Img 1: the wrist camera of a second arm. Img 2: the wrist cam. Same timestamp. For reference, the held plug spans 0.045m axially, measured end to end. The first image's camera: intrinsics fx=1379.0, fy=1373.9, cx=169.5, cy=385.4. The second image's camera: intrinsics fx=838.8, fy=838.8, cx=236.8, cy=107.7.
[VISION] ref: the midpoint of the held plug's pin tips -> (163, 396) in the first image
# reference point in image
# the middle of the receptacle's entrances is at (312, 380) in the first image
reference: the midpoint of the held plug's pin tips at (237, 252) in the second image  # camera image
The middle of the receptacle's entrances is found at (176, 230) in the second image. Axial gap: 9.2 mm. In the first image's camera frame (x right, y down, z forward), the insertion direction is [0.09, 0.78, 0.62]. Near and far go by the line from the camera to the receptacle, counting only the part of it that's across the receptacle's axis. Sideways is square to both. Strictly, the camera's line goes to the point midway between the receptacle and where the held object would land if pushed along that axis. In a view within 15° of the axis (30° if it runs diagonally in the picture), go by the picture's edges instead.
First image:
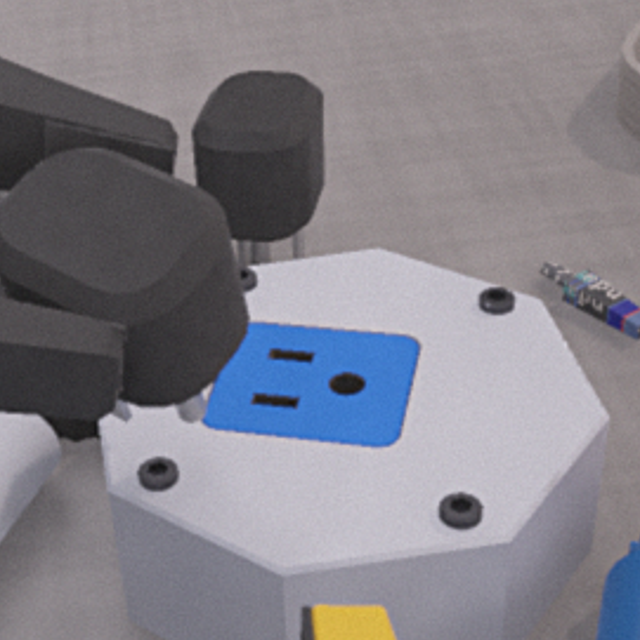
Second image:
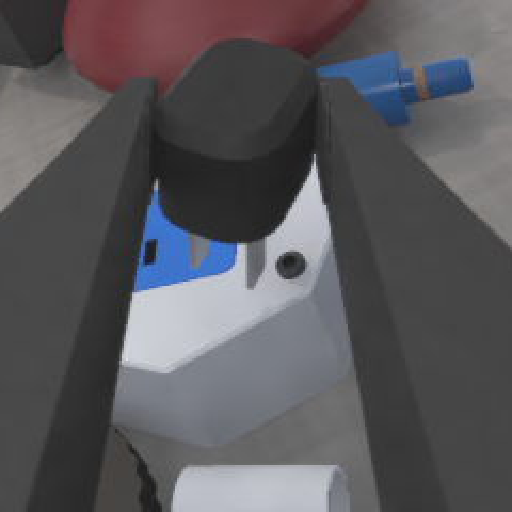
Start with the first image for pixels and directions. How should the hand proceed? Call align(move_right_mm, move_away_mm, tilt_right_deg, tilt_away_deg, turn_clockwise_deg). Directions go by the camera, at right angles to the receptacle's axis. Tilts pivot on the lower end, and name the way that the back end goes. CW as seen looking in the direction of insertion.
align(24.7, 12.8, 6, 18, -23)
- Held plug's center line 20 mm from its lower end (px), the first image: (137, 324)
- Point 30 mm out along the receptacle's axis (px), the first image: (307, 230)
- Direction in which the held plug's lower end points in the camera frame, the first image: [0.19, 0.54, 0.82]
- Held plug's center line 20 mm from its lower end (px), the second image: (237, 183)
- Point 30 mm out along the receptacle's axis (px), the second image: (126, 140)
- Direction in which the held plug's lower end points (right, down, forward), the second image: [0.00, 0.78, 0.63]
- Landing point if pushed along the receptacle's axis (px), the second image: (251, 279)
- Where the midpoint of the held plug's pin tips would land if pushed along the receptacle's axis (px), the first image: (168, 440)
